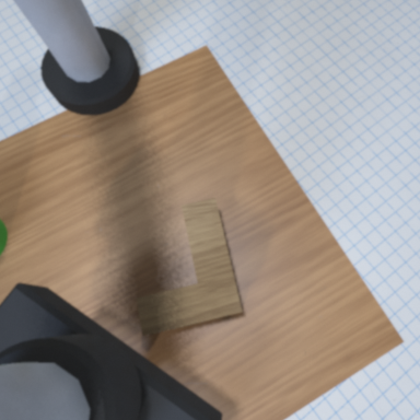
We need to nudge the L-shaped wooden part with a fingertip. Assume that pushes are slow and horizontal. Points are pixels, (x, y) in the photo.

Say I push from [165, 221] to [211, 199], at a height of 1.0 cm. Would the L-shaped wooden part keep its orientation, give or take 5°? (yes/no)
no
